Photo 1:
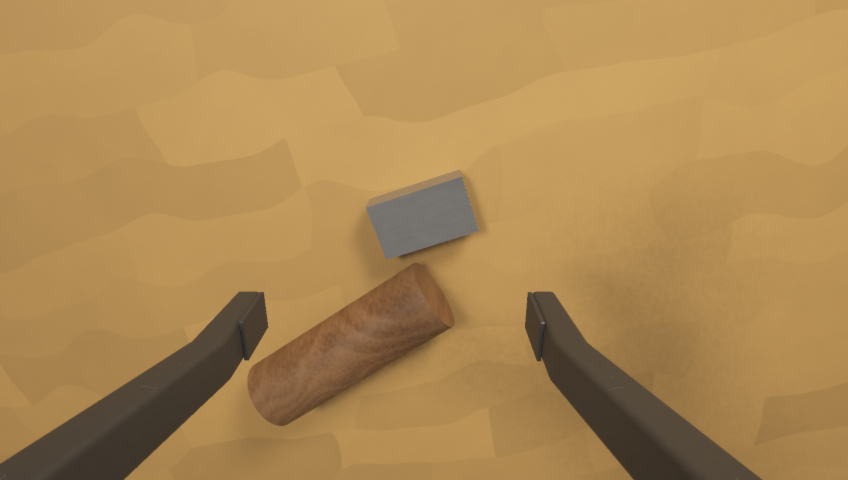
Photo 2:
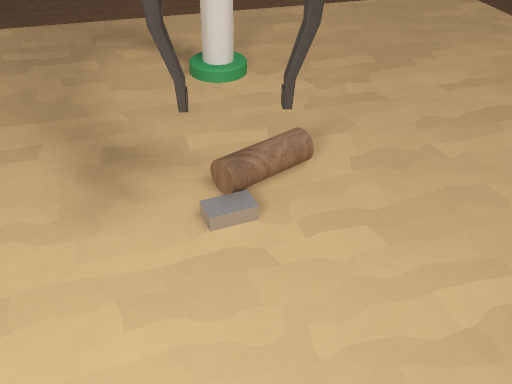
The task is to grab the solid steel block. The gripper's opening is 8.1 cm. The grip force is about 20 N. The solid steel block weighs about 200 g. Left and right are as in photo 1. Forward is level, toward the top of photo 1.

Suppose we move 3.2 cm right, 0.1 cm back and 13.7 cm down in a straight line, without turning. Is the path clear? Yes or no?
No
